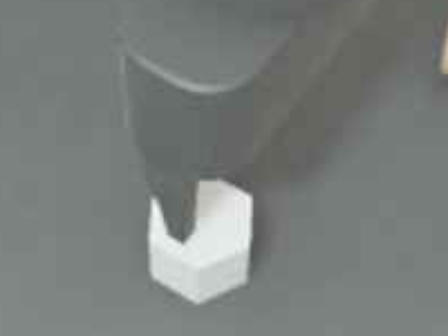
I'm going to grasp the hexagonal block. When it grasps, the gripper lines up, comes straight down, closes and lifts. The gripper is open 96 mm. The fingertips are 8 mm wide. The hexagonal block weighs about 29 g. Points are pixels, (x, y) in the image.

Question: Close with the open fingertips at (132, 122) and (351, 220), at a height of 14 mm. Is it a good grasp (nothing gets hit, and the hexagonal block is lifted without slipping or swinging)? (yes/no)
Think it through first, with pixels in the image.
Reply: Way in: clear.
Between the pads: nothing. They close 11 mm to the side of it.
Answer: no
